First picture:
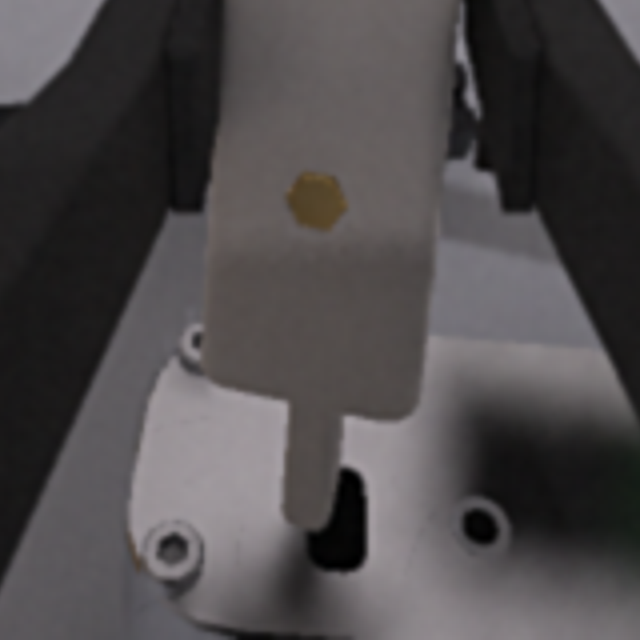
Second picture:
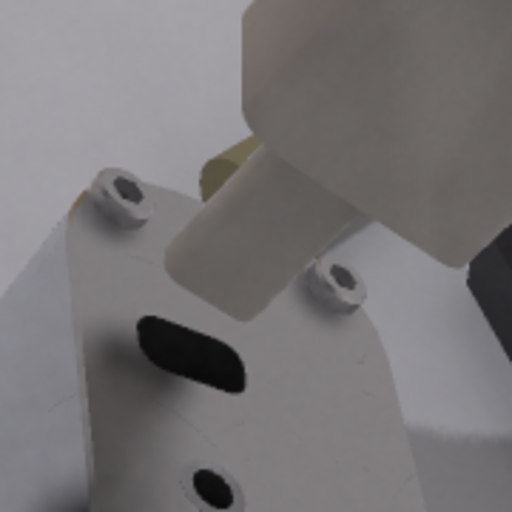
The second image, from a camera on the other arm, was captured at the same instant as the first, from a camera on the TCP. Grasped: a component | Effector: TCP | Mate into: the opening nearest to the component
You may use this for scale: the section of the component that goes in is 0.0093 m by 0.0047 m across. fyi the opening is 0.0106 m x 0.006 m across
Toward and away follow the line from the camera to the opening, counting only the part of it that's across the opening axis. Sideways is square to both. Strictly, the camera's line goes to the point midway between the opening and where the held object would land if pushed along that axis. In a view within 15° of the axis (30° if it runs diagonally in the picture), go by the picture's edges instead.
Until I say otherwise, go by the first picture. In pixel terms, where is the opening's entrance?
(337, 516)
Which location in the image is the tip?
(311, 485)
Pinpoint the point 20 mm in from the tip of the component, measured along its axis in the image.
(326, 296)
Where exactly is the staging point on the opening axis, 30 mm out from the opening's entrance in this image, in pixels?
(367, 254)
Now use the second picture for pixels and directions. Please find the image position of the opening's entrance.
(192, 354)
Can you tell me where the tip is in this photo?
(207, 285)
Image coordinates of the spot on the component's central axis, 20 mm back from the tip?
(367, 121)
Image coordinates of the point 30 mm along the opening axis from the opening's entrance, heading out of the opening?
(414, 103)
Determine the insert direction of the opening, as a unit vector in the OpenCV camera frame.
[-0.55, 0.63, 0.54]
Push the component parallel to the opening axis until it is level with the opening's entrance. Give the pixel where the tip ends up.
(174, 323)
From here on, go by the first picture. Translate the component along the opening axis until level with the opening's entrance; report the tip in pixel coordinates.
(306, 527)
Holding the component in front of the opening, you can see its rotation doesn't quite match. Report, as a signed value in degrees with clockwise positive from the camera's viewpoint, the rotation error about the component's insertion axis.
+11 degrees
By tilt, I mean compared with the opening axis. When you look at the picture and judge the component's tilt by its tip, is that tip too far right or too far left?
The tip is too far right.
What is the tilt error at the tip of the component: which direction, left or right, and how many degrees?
Right, 2°
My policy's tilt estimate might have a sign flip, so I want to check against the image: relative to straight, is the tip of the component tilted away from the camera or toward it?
The tip is tilted toward the camera.
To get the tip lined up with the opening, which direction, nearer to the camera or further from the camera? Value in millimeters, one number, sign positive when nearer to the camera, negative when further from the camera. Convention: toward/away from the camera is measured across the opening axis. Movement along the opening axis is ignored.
-1.6
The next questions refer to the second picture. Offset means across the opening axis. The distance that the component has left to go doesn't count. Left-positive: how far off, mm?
2.8 mm
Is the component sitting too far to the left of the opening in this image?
Yes
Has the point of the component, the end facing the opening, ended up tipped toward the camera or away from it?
Toward the camera
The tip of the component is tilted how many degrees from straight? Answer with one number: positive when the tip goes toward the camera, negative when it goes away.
+3°
